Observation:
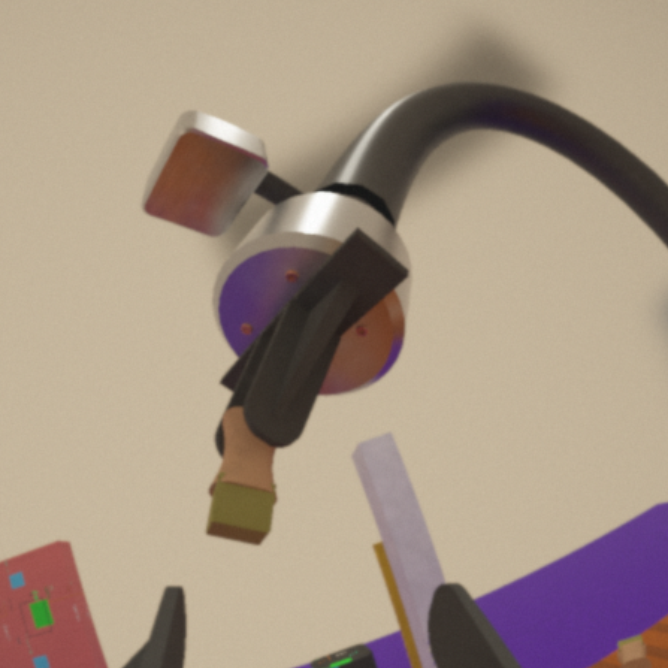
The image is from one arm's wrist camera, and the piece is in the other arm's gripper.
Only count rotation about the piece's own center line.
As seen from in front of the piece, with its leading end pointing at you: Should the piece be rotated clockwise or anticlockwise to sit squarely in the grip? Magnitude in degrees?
Clockwise, 17°
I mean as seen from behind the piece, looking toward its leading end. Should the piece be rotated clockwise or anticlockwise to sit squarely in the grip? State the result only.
Anticlockwise
